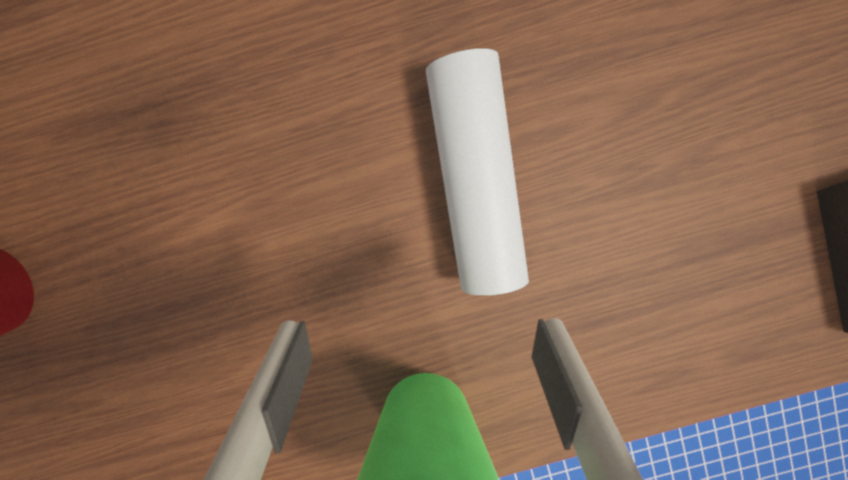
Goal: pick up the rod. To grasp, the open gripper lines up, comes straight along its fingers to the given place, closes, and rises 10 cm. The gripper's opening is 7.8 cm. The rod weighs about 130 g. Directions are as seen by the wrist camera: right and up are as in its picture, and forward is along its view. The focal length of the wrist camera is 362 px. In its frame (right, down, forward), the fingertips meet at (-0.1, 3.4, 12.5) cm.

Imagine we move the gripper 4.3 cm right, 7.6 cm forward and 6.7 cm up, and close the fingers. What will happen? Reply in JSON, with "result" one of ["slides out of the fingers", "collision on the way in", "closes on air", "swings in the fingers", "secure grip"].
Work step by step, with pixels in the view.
Open fingertips: (429, 182) and (569, 181)
Their height above the table: 2.3 cm
Way in: clear.
The fingers overlap it by 2.0 cm from their tips.
Width at the pads: 3.9 cm
Once gripped, the pads press on it about 15° from head-on.
Weight: about 130 g
Center of mass: (478, 178)
The pads can hold that.
Answer: {"result": "secure grip"}

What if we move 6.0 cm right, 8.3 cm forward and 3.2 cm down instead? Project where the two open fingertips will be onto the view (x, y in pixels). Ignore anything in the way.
(458, 355) and (594, 354)

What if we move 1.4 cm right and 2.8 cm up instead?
(350, 260) and (574, 258)

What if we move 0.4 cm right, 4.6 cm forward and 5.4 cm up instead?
(349, 198) and (513, 197)
